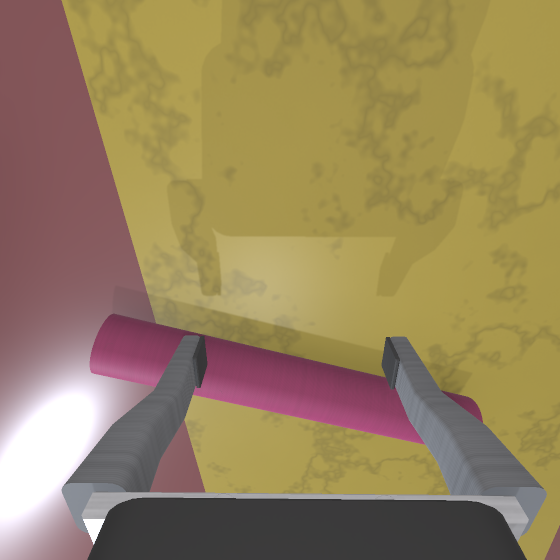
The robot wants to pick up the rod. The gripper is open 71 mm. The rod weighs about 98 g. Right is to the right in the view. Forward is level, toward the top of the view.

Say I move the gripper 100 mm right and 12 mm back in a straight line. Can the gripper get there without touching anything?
Yes
